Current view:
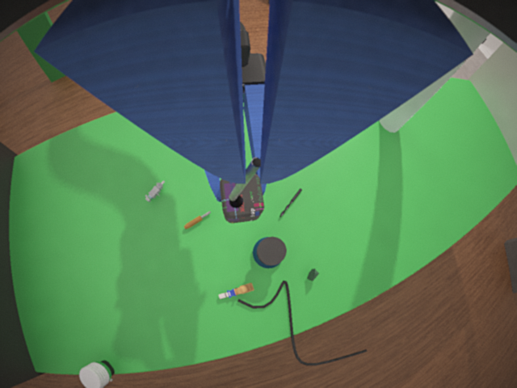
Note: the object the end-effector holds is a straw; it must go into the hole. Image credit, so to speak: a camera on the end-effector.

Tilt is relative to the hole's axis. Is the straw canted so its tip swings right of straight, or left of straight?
Left
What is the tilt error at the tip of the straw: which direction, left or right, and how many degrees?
Left, 11°
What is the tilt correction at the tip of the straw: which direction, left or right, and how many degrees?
Right, 11°
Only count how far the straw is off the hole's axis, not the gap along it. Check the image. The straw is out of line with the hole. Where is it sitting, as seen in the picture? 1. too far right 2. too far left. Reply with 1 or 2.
2
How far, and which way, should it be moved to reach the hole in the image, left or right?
3 mm right
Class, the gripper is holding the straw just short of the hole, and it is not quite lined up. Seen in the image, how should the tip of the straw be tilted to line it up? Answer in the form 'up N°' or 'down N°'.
up 2°
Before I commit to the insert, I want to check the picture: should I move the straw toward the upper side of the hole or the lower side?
Move it toward the lower side in the picture.
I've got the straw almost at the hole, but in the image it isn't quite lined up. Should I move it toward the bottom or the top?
bottom
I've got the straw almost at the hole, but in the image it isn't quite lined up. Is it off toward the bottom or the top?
top
